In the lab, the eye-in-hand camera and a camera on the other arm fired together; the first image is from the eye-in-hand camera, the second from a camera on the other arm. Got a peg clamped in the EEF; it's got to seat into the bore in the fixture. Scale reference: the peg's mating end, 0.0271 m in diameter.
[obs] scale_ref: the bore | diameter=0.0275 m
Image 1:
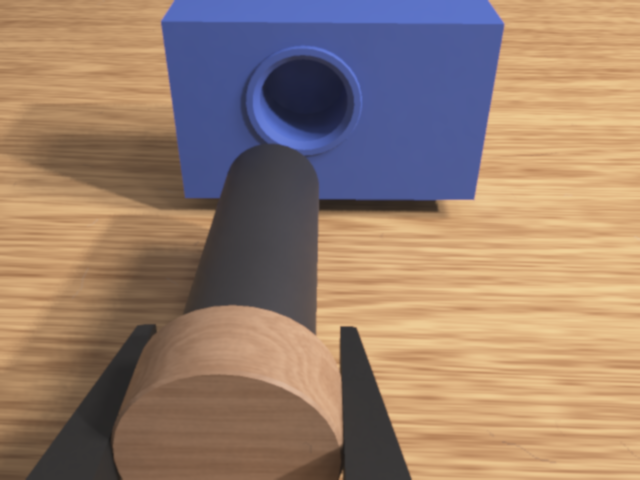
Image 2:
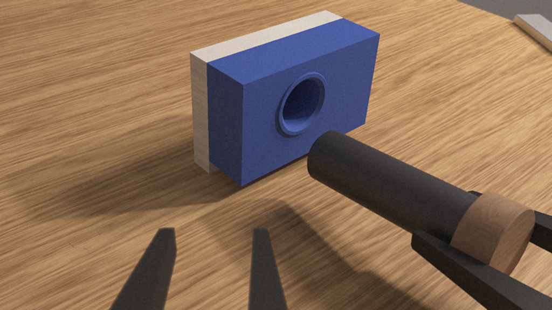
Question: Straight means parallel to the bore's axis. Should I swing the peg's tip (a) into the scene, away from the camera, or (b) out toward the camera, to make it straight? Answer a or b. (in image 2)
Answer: b

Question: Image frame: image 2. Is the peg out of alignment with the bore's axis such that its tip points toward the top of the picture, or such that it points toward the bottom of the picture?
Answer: down

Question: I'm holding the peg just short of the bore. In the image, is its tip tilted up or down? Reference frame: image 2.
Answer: Down
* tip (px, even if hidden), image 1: (273, 184)
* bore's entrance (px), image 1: (303, 104)
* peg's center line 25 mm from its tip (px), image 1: (266, 225)
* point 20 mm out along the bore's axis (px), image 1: (301, 134)
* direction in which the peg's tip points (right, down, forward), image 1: [0.01, -0.50, 0.86]
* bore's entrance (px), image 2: (304, 105)
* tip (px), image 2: (323, 153)
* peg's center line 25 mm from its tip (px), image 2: (360, 173)
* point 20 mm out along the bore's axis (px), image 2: (331, 121)
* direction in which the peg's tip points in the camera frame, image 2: [-0.67, -0.37, 0.64]
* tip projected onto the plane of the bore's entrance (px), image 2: (290, 132)
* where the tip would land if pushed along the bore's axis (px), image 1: (278, 145)

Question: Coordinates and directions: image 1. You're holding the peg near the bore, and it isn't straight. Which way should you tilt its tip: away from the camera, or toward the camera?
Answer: toward

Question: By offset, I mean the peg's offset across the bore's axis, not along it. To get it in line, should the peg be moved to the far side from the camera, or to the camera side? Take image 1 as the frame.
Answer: To the camera side, 15.1 mm.

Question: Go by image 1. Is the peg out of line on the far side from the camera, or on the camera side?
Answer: On the far side from the camera, 15.1 mm.
